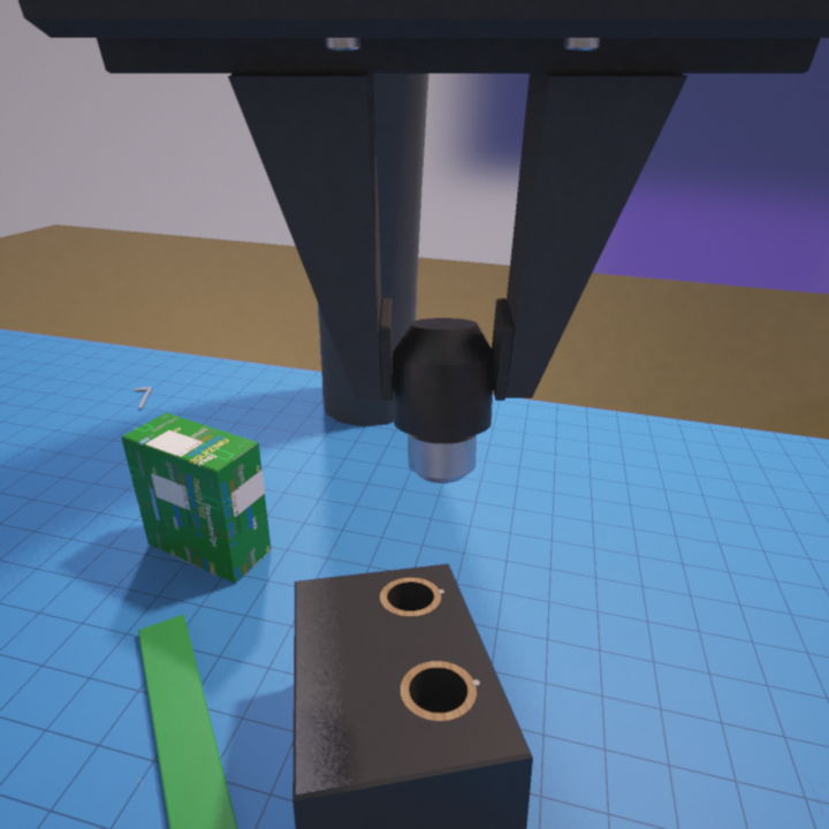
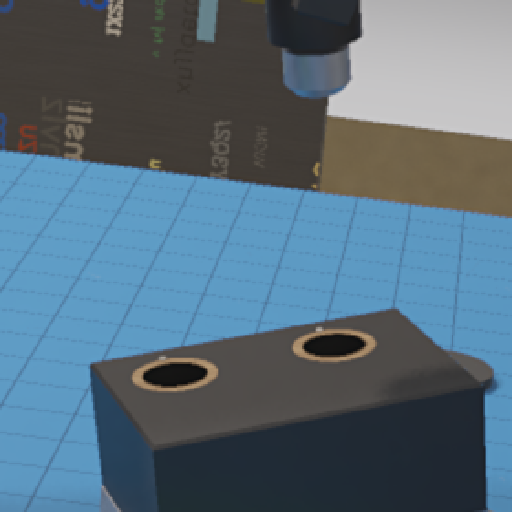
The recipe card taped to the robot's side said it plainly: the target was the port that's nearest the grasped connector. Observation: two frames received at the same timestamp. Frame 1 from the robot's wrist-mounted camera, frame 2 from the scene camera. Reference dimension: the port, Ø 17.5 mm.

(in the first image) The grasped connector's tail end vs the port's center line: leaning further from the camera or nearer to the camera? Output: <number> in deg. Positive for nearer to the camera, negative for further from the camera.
0
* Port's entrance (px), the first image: (438, 689)
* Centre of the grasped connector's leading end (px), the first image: (441, 473)
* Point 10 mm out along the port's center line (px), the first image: (438, 662)
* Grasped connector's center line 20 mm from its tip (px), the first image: (442, 398)
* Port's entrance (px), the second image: (334, 345)
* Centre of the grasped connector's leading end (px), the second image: (318, 90)
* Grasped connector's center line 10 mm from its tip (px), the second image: (316, 52)
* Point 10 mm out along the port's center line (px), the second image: (331, 310)
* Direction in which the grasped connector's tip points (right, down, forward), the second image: [0.04, 0.89, 0.46]
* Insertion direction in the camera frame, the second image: [0.03, 0.89, 0.46]
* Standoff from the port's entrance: 70.1 mm
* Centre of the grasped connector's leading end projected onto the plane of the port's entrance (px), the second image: (334, 345)
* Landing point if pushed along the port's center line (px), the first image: (438, 689)
